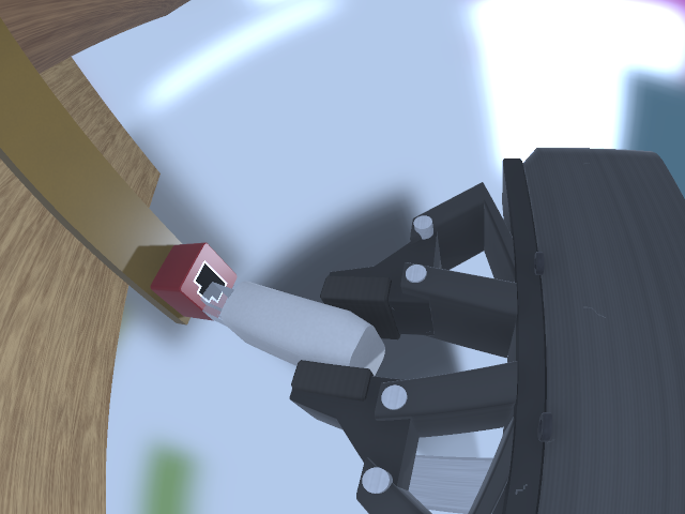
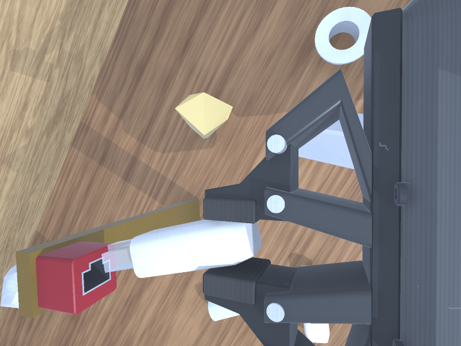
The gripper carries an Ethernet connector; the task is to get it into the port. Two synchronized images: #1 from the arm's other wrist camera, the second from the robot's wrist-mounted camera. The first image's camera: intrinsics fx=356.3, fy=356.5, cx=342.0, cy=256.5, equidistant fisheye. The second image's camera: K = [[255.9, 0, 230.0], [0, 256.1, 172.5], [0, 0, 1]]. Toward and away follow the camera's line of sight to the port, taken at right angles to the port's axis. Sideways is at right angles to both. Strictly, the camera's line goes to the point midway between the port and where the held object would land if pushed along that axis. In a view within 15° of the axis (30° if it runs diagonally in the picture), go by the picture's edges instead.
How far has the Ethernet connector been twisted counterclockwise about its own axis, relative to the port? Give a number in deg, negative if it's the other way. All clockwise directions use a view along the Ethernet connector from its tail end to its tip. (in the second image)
-1.8

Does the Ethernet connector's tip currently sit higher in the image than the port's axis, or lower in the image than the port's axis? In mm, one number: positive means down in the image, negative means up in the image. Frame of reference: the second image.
-7.0

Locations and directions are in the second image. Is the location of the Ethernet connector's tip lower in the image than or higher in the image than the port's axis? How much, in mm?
higher, 7.0 mm

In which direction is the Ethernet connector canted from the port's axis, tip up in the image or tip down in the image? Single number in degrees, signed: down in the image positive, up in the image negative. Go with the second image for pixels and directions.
11.2

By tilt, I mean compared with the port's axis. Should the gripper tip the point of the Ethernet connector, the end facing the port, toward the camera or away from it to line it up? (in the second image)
Toward the camera

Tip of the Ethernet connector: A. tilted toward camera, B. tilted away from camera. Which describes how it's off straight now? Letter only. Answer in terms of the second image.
B
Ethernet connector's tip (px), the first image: (216, 300)
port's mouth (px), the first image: (210, 282)
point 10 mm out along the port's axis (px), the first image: (231, 283)
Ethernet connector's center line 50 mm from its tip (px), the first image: (349, 351)
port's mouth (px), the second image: (97, 276)
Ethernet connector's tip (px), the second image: (114, 258)
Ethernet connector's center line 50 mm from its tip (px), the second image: (238, 236)
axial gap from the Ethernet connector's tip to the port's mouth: 7.9 mm
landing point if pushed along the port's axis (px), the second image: (98, 256)
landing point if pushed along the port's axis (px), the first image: (200, 299)
